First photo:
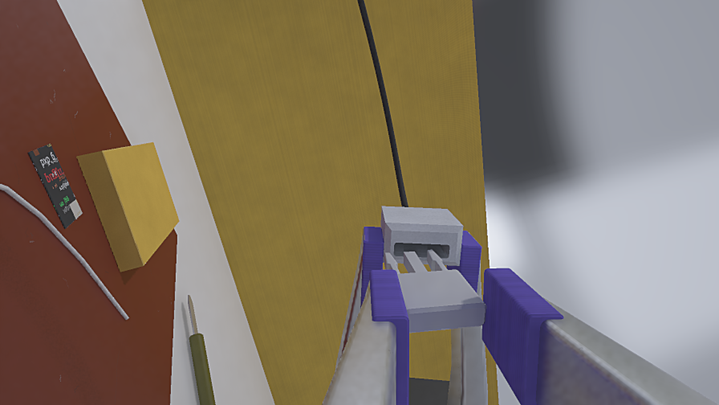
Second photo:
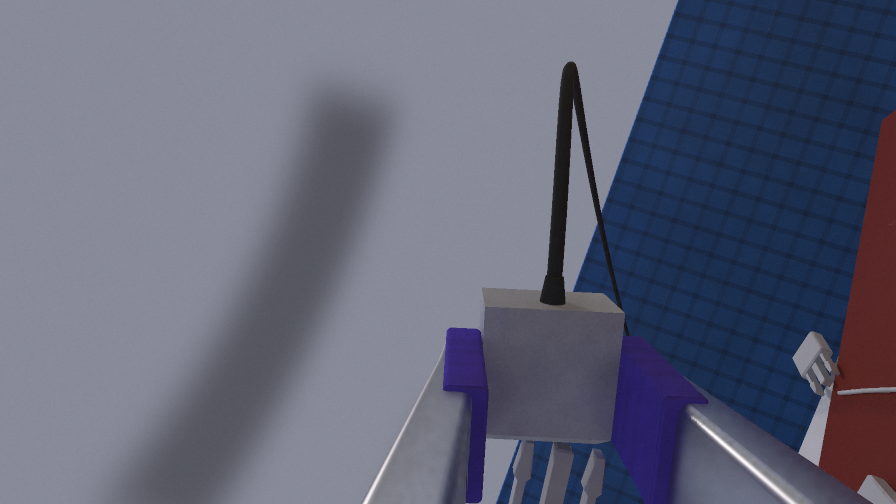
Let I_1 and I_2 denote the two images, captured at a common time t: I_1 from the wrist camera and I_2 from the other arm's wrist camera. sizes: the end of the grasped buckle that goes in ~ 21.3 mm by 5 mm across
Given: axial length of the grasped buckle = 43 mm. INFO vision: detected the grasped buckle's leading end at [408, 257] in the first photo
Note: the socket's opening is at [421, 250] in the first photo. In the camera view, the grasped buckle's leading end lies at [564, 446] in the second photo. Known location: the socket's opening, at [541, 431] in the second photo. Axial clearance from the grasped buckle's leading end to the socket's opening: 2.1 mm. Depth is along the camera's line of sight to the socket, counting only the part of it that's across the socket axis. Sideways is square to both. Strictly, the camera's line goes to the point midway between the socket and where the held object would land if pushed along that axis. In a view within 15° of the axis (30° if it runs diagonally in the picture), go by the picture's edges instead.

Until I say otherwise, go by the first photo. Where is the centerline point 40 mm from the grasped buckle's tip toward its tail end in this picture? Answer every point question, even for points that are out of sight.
[442, 314]
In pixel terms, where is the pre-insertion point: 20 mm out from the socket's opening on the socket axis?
[430, 269]
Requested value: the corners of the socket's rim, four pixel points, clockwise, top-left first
[394, 242], [450, 244], [448, 258], [393, 256]
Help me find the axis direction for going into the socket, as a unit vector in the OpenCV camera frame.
[0.01, -0.20, 0.98]
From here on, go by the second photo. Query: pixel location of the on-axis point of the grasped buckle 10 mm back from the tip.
[555, 484]
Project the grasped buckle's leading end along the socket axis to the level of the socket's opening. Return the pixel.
[564, 438]
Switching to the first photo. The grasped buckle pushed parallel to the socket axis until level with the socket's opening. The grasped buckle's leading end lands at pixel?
[408, 255]
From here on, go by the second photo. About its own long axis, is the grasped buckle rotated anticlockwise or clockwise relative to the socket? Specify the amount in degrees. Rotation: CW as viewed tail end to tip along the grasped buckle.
anticlockwise, 3.4 degrees
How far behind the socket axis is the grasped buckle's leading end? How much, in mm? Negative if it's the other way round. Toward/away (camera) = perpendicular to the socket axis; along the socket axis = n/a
-1.0
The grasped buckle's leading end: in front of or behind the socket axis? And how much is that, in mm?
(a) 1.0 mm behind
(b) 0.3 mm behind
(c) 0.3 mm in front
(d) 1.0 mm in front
d
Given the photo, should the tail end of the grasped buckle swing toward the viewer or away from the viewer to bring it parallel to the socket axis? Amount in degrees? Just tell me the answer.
away, 7.1 degrees
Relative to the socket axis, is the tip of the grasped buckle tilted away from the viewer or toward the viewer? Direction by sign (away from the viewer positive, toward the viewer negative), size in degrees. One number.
7.1
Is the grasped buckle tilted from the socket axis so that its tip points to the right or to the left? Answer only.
right
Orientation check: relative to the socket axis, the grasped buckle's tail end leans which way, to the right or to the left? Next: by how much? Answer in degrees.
left, 7.2 degrees
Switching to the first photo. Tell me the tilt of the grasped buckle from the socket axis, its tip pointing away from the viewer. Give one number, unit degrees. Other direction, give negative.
-8.3
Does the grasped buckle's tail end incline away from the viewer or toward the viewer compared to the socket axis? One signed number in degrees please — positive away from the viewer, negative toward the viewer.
8.3
